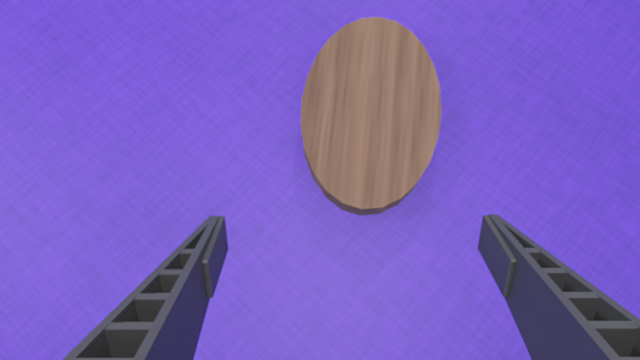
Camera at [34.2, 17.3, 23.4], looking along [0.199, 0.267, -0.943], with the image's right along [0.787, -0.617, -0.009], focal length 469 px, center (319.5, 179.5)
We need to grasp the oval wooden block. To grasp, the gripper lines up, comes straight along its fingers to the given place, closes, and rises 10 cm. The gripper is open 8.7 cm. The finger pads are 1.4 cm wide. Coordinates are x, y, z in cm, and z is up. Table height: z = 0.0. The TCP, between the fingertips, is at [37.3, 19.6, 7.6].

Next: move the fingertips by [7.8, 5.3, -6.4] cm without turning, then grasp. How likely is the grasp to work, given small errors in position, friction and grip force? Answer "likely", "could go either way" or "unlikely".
unlikely

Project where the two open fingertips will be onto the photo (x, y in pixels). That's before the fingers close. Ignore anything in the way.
[315, 96] and [477, 95]

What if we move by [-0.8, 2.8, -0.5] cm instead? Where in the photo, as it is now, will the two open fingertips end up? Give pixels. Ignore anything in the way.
[169, 189] and [406, 188]

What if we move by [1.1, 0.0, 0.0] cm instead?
[253, 213] and [502, 211]
